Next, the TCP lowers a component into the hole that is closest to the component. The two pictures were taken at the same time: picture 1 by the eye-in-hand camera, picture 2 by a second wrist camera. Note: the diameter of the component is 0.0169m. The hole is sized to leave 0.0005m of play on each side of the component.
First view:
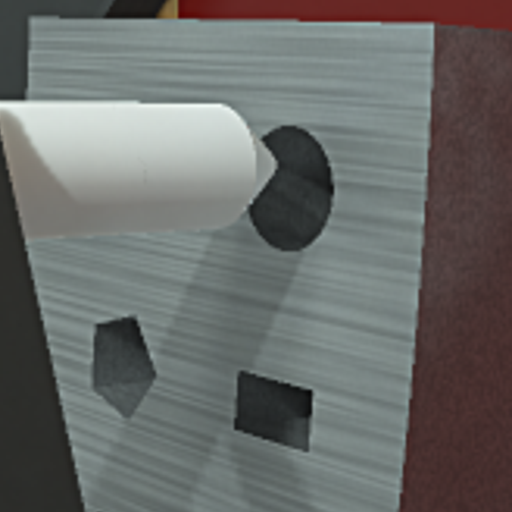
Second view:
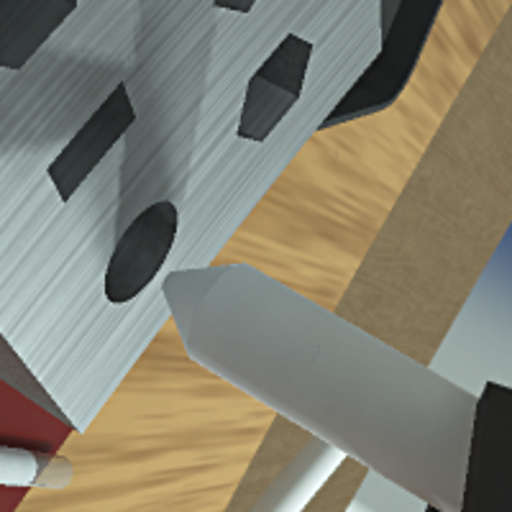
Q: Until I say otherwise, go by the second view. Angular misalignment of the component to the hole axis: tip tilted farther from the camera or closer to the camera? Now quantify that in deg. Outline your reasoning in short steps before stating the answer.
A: If it were straight, the component would be seen about 66° from end-on
It's seen about 66° from end-on
Its back end leans 66 - 66 = 0°
Answer: 0 deg
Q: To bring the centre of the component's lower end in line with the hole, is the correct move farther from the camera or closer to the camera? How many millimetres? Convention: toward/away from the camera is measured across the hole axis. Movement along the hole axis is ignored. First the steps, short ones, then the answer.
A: The second view: tip at [168, 281], hole at [141, 252]
The first view: tip at [267, 164], hole at [287, 188]
Let g be the gap along the axis, d the offset away from the second view's camera, and s the offset downward in the second view
s ≈ 1.6 mm
In the second view it looks 5.9 mm out along the axis: 0.9 g + 0.43 d = 5.9
In the first view it looks -3.4 mm across the axis (down is positive): -0.99 d - 0.16 s = -3.4
Solving: g = 5.0 mm, d = 3.2 mm
Answer: 3.2 mm closer
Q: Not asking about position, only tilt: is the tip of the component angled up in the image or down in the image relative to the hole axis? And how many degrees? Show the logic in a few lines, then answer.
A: Tip at [168, 281]
50 mm back along its center line: [441, 443]
If it were straight, that would be at [440, 446]
The difference has a component of 2.8 px up in the image
At about 6.89 px/mm, that's 2.8 / 6.89 = 0.4 mm
Its back end leans asin(0.4 / 50) = 0° that way
Answer: 0 deg
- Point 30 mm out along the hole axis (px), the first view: [125, 192]
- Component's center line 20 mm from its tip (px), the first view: [158, 167]
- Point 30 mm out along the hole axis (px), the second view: [299, 348]
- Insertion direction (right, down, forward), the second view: [-0.85, -0.51, 0.15]
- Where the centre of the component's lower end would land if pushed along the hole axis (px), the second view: [143, 265]
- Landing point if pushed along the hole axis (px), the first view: [292, 164]
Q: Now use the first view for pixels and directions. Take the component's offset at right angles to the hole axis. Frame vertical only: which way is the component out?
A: Toward the top
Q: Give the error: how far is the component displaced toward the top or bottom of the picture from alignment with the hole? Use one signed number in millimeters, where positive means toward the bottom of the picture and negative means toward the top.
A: -3.4 mm
